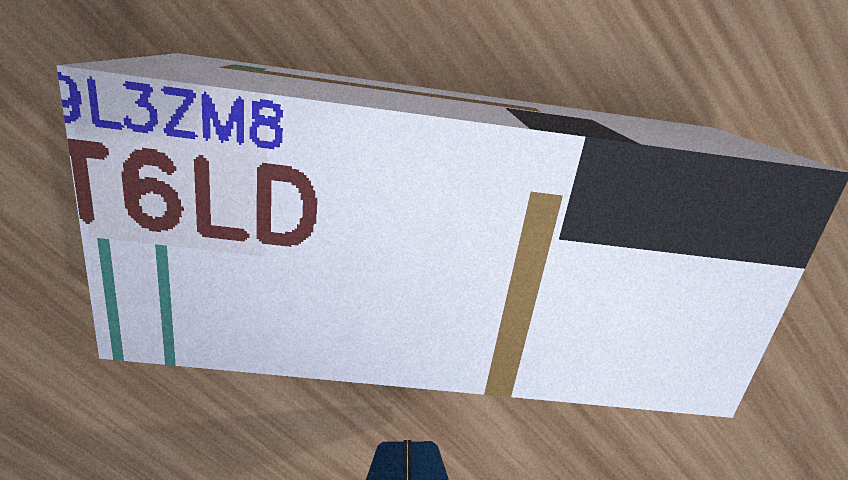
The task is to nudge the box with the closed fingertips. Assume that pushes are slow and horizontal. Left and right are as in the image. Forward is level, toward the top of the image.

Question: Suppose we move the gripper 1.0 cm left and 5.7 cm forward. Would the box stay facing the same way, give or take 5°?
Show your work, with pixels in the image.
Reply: The push goes from [407, 448] to [351, 225].
In the image, it goes mostly up.
The center of mass is at [444, 228]. Projected to the push's height, it's at [443, 221].
The push's line passes left of the center of mass.
Pushing up, left of the center of mass, turns it clockwise.
Answer: No.
